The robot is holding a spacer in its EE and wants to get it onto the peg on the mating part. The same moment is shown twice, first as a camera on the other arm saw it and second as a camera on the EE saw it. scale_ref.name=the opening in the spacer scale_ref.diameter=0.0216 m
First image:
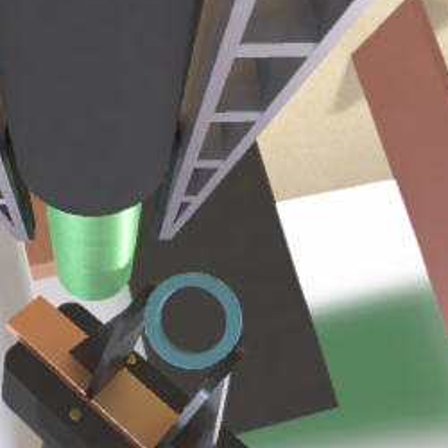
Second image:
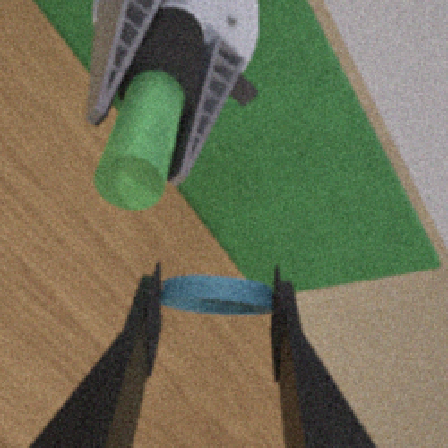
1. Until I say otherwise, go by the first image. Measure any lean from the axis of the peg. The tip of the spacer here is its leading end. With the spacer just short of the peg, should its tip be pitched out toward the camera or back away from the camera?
Back away from the camera
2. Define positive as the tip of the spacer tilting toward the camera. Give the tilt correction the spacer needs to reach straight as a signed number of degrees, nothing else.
-28
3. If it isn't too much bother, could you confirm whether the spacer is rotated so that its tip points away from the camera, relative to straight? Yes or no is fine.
No
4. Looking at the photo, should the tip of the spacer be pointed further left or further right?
It should be pointed further right.
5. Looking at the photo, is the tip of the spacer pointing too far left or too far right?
It's pointing too far left.
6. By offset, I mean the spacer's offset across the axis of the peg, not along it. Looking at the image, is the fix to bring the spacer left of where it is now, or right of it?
The fix is to bring it left.
